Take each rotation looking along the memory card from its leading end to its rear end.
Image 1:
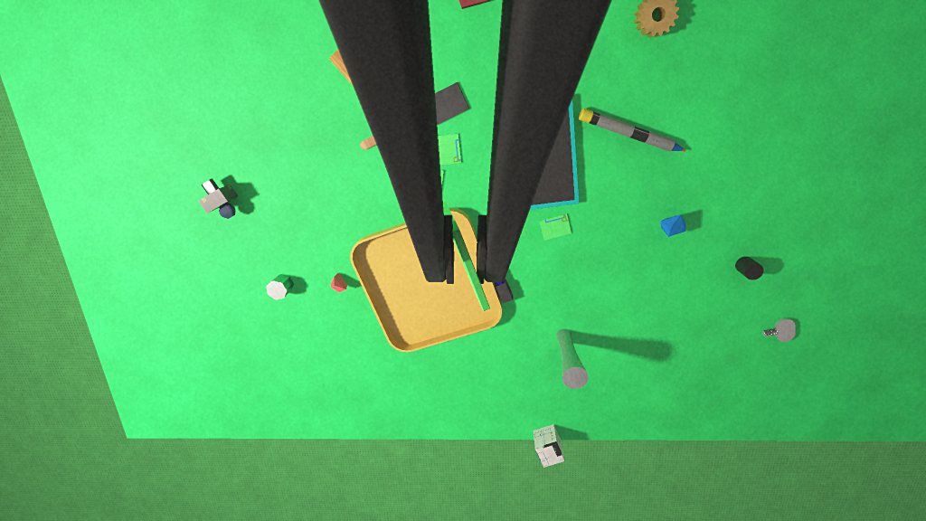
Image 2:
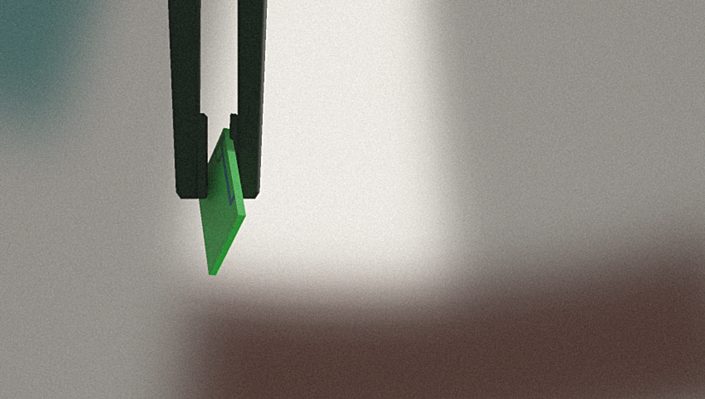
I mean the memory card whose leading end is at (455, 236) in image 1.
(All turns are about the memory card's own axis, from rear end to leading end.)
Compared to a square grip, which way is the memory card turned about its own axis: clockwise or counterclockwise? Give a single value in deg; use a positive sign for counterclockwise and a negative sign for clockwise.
-20
